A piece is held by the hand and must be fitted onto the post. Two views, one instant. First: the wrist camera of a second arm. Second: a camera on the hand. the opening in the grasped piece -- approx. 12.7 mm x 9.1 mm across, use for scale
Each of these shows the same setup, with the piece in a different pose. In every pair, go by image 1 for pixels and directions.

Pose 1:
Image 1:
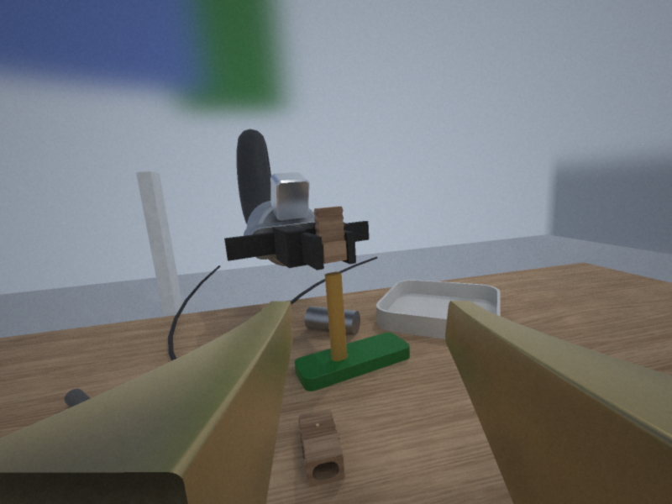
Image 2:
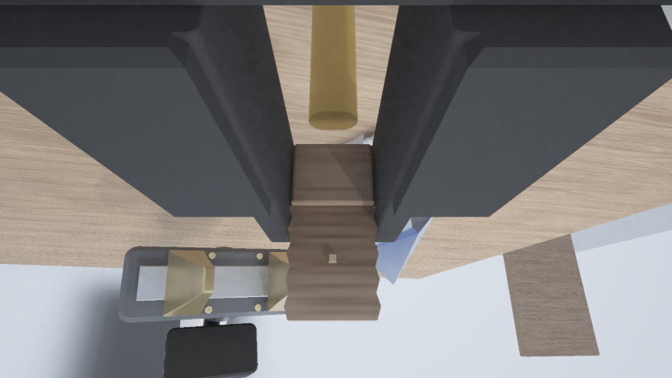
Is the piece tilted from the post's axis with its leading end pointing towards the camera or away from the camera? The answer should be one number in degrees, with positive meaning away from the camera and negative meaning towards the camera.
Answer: 0
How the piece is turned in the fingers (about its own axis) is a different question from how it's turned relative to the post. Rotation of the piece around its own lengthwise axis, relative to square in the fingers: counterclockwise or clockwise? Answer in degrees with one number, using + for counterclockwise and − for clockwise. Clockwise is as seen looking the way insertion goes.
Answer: 0
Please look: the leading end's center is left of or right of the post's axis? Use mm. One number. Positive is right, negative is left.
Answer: 0.0
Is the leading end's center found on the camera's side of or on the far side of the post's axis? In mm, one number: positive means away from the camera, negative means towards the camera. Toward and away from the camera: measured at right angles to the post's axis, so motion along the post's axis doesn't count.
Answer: 0.0
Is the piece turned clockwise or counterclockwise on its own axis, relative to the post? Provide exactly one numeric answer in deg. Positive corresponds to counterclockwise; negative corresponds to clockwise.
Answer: 0
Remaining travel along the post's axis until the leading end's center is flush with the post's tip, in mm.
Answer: 10.1 mm

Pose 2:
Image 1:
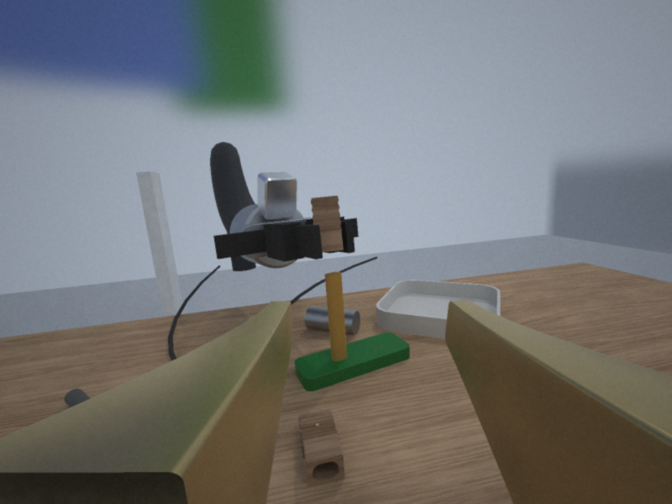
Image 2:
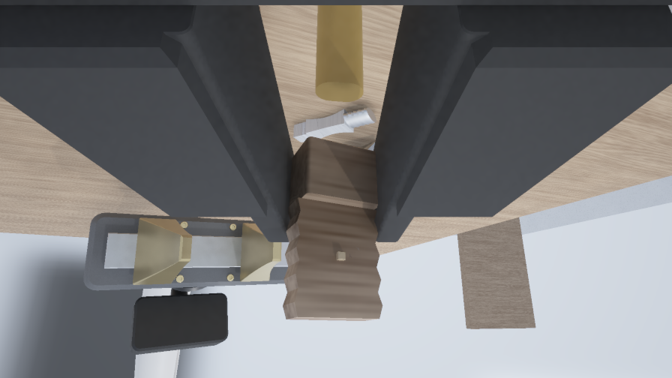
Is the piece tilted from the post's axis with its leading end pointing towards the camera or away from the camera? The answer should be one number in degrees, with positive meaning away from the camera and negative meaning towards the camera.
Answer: -5
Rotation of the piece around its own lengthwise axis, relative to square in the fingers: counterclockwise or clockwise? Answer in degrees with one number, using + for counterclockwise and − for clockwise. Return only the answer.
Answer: -25
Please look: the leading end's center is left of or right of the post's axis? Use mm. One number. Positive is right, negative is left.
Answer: -1.1
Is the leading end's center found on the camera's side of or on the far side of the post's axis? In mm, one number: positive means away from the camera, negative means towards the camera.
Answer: -1.6
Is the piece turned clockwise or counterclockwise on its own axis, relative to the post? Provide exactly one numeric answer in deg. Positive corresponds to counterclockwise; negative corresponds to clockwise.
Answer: -19
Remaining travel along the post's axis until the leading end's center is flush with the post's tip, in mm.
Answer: 17.4 mm

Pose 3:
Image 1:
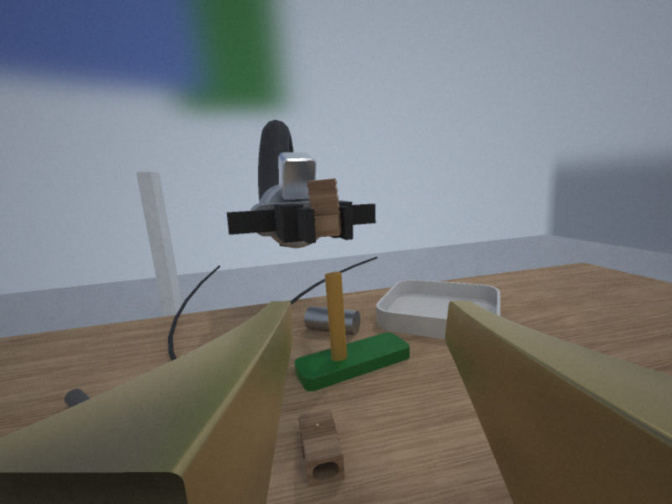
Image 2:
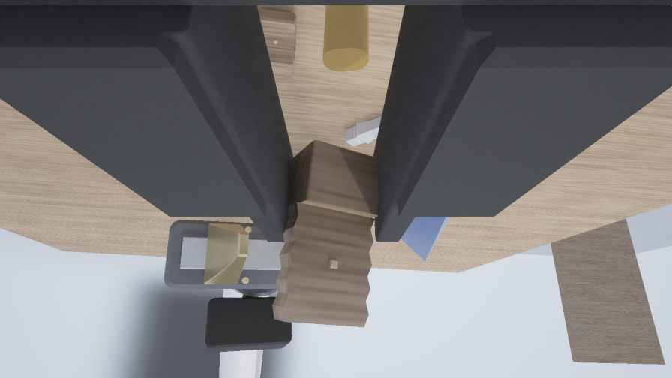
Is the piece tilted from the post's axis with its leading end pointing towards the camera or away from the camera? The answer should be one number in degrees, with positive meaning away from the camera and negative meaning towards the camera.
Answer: 5
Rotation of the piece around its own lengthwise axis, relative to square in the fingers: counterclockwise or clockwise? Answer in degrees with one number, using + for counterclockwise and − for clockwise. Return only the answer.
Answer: -26
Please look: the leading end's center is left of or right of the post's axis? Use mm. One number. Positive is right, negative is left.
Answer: -1.4
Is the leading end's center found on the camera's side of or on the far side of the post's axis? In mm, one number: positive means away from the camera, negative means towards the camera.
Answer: -1.0
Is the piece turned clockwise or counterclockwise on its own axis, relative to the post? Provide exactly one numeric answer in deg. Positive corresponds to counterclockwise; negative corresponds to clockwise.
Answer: -33
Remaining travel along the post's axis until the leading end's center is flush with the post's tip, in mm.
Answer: 28.9 mm

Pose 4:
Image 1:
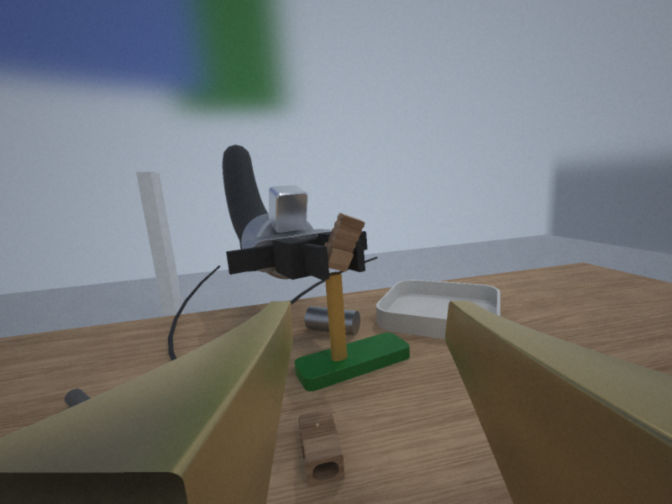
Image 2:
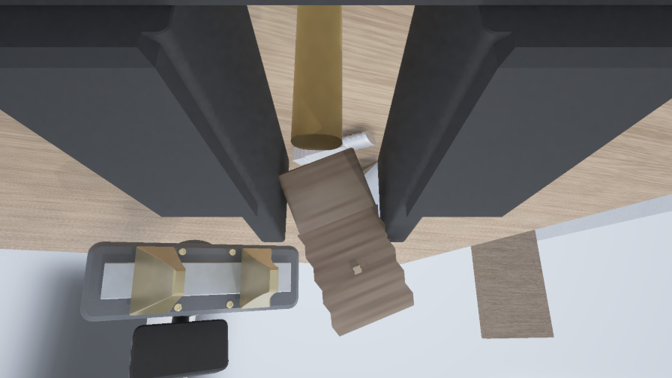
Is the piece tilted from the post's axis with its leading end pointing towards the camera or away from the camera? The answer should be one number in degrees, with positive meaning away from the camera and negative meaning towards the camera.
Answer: 3
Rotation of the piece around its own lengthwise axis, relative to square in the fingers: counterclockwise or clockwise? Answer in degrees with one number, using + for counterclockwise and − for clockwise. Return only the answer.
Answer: -3
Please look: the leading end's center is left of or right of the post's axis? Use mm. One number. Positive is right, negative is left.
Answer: -0.1
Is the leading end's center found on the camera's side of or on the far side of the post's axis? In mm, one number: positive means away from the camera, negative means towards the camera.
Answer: 0.0
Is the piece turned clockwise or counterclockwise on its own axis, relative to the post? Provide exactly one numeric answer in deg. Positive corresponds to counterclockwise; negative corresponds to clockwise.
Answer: 4
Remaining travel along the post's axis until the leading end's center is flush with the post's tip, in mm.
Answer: 5.9 mm

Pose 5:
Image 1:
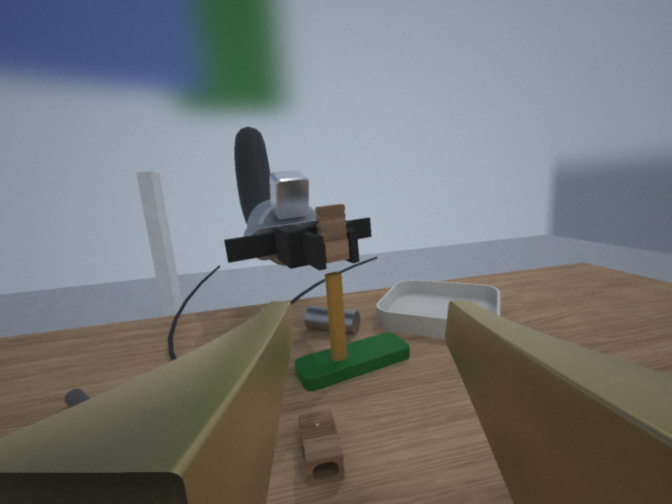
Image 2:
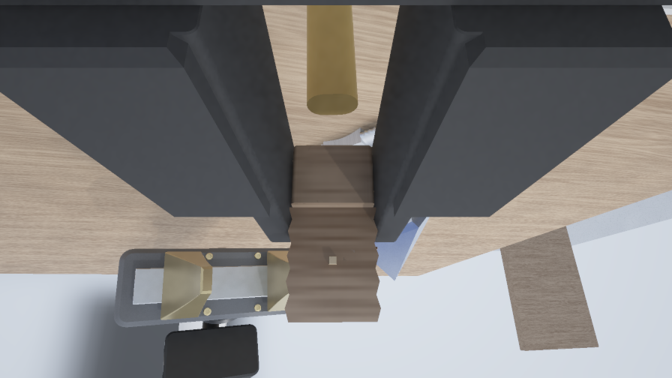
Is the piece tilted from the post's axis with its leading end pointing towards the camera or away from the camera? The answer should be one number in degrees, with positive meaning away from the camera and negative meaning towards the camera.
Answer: 2
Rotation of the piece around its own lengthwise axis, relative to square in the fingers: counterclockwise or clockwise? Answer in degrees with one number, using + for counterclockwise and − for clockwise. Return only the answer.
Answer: 0
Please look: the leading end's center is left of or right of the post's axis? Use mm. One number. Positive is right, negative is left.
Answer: 1.6
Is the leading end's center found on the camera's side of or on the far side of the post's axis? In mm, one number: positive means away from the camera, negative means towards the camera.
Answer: -4.5
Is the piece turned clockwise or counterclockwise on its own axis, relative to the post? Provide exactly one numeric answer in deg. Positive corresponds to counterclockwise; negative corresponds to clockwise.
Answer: 0
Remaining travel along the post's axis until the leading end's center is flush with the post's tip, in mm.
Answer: 11.7 mm
